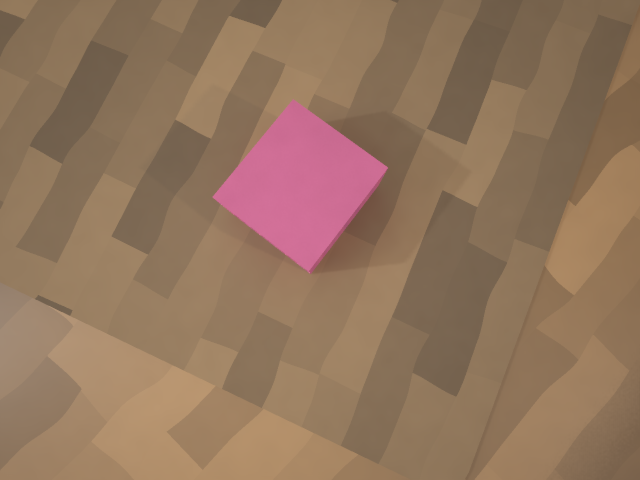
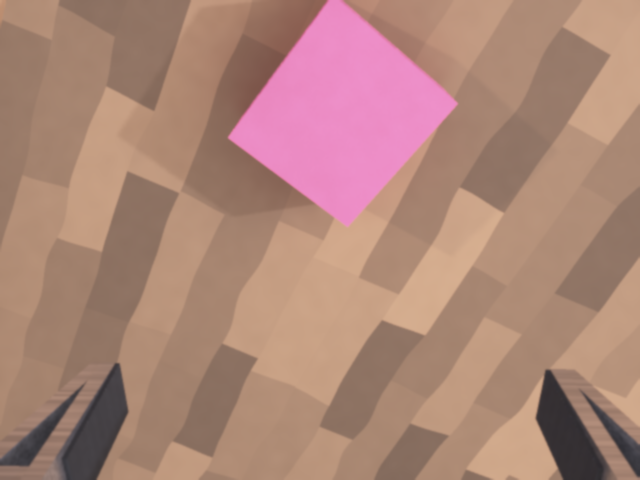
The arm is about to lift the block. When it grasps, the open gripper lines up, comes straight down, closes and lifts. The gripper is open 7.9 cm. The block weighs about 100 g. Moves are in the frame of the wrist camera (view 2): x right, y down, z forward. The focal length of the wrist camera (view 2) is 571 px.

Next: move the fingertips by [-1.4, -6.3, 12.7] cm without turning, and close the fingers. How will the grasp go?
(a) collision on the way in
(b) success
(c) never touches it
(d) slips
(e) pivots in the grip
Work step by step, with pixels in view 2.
Open fingertips: [195, 155] and [386, 157]
Their height above the table: 1.4 cm
Way in: a finger hits the block at [392, 176].
Answer: a

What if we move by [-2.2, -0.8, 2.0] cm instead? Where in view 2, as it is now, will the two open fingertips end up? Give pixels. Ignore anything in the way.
[56, 328] and [406, 332]
